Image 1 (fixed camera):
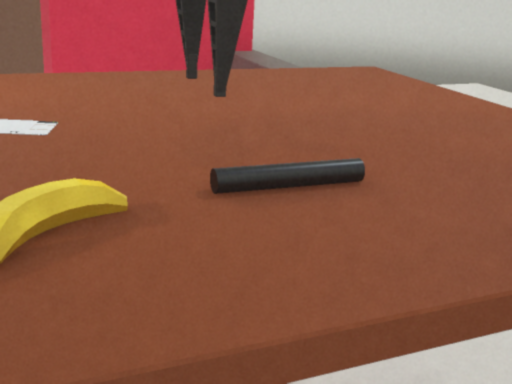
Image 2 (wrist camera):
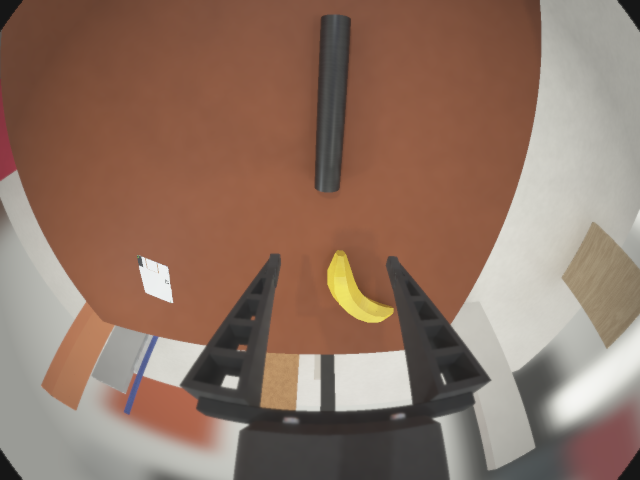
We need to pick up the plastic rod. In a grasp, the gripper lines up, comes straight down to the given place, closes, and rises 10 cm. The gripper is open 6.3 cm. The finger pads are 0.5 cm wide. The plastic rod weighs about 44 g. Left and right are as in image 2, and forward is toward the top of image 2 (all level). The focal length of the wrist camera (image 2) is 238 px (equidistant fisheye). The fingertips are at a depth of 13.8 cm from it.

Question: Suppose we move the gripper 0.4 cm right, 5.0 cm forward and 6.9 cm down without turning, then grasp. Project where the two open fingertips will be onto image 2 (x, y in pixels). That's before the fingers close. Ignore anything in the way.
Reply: (295, 144) and (380, 148)

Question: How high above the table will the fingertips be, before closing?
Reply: 2.1 cm

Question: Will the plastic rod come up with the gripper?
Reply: No.
